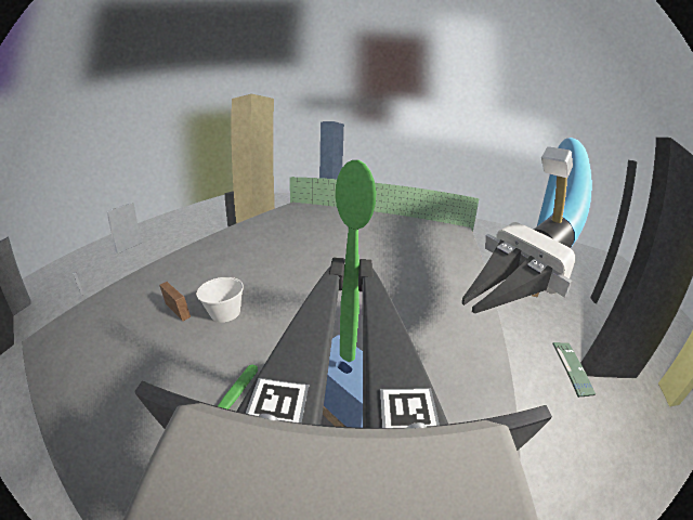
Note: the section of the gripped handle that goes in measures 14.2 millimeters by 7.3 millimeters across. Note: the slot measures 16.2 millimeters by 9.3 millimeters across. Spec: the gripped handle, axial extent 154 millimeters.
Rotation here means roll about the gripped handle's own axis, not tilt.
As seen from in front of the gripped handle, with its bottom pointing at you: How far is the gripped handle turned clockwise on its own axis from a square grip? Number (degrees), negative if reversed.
-31
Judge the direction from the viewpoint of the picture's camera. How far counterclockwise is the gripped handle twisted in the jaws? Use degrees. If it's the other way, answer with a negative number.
-31
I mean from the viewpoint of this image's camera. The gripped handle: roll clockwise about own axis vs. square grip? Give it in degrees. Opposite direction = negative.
+31
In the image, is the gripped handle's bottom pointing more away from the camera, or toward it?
away
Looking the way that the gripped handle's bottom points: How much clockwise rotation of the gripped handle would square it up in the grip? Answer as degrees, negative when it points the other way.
-31
